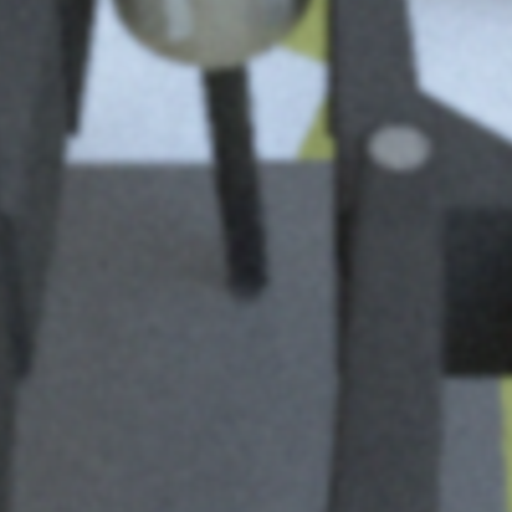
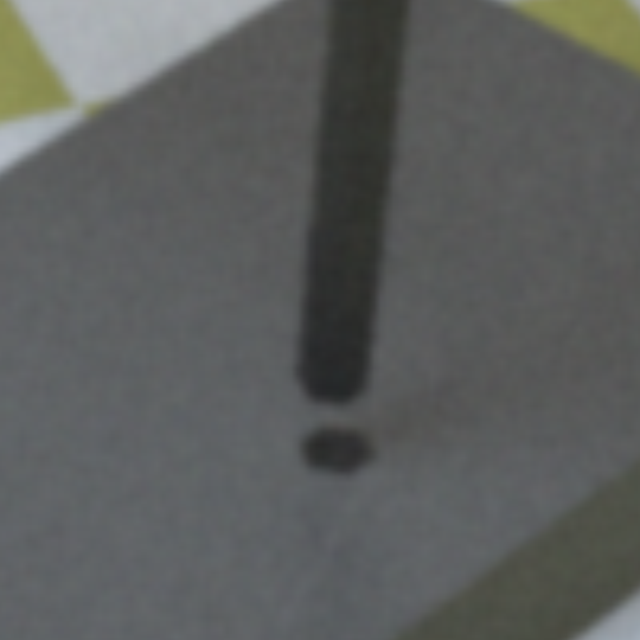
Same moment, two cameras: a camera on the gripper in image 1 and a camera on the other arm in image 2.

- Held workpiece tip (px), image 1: (247,268)
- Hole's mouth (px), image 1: (246,279)
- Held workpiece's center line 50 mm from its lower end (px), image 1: (227,99)
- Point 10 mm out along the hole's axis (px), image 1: (242,256)
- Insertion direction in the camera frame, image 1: [0.00, 0.52, 0.85]
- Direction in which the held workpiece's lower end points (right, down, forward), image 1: [0.00, 0.59, 0.81]
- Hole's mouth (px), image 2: (337,447)
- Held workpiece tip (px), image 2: (331,385)
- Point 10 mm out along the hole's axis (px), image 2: (340,347)
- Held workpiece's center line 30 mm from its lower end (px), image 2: (361,81)
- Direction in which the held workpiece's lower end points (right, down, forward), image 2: [0.02, 0.76, 0.65]
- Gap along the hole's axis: 6.3 mm
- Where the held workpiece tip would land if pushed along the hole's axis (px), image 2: (329,448)
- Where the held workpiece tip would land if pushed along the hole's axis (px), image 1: (250,282)
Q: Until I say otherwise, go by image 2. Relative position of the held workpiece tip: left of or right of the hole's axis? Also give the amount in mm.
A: Left, 0.6 mm
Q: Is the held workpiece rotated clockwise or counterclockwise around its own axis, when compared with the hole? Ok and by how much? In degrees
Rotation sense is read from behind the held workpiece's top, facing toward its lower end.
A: Can't tell exactly from this view: somewhere between 15 degrees clockwise and 14 degrees counterclockwise. I'd look again from closer, or from another side.
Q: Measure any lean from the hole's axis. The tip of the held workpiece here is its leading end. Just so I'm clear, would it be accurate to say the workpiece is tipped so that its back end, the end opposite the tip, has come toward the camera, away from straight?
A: Yes
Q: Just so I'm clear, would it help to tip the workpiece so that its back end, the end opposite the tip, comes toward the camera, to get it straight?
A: No
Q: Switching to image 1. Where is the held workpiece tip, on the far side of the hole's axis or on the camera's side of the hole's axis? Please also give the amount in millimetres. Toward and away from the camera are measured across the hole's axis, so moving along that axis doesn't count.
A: Camera's side, 0.5 mm
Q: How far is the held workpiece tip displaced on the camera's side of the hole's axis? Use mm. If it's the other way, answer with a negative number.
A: 0.5
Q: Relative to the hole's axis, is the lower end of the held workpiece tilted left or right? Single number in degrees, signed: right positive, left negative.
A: -1
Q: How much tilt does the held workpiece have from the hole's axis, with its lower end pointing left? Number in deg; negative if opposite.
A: 1
